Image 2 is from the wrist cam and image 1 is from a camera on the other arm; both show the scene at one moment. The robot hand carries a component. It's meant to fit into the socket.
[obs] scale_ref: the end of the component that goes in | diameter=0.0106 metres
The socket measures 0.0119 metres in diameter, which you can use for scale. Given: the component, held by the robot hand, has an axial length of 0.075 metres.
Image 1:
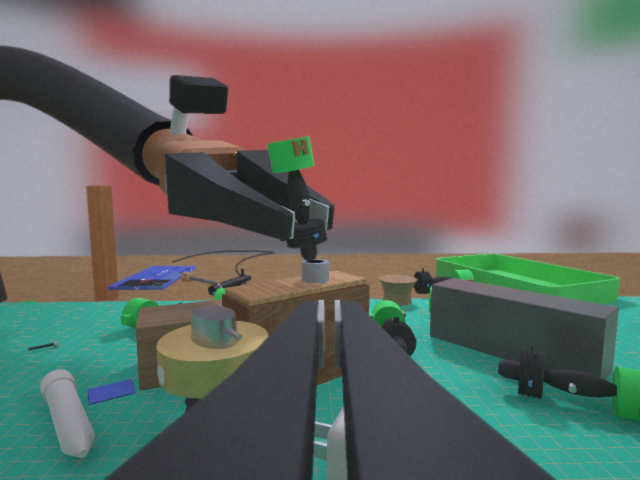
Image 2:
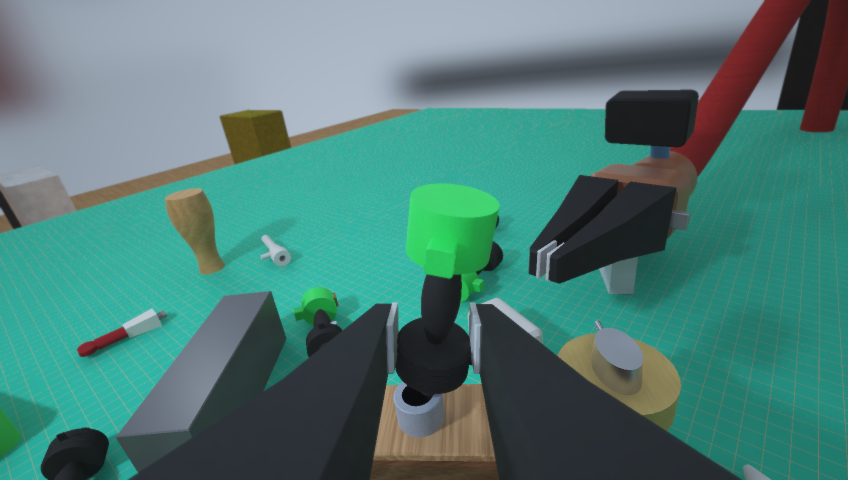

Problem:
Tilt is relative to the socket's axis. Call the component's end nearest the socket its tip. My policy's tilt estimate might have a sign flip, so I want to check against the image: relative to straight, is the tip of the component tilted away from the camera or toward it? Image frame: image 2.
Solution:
The tip is tilted away from the camera.
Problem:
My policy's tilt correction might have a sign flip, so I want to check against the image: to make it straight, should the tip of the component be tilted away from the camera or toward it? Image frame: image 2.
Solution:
The tip should be tilted toward the camera.
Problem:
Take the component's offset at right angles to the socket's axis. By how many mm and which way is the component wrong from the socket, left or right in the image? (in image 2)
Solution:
4 mm right
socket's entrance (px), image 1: (315, 261)
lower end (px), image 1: (310, 258)
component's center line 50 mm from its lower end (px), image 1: (295, 181)
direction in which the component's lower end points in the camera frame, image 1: [0.17, 0.95, 0.24]
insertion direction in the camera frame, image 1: [0.00, 0.99, 0.13]
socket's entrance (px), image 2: (417, 393)
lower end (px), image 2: (428, 388)
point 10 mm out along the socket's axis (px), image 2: (414, 373)
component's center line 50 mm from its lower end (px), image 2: (444, 272)
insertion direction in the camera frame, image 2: [0.11, 0.89, 0.43]
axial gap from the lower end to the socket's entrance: 2 mm
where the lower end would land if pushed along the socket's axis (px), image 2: (428, 392)
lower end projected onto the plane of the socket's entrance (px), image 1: (310, 262)
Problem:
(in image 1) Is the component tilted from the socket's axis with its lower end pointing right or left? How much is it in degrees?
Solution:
right, 10 degrees
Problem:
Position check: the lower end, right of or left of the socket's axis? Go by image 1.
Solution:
left
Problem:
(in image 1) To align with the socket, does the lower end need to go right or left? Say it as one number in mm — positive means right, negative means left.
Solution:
3
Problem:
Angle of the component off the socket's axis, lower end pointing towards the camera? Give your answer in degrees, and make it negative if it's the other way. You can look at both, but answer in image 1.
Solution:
-7
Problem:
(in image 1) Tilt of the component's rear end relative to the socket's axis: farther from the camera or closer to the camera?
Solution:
closer
